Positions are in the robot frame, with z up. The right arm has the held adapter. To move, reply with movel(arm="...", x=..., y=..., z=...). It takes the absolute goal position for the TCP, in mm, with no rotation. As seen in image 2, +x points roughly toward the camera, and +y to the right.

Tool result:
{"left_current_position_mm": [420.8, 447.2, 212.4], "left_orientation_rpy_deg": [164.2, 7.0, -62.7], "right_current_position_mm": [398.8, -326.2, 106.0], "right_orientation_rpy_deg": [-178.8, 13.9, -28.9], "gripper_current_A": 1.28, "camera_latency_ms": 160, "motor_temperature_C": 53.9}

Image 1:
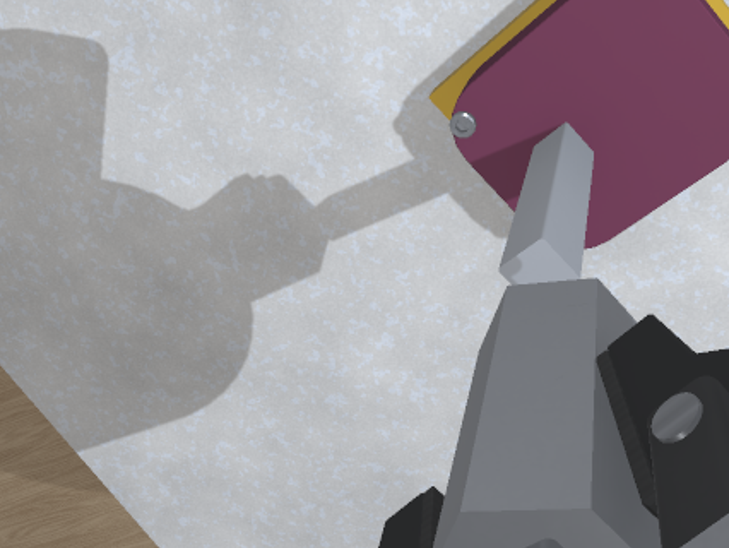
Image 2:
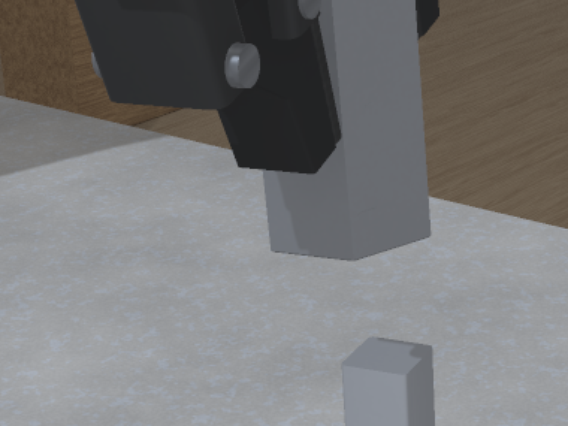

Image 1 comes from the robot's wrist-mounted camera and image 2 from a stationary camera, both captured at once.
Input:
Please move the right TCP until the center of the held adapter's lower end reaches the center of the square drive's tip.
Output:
movel(arm="right", x=395.3, y=-321.9, z=86.3)
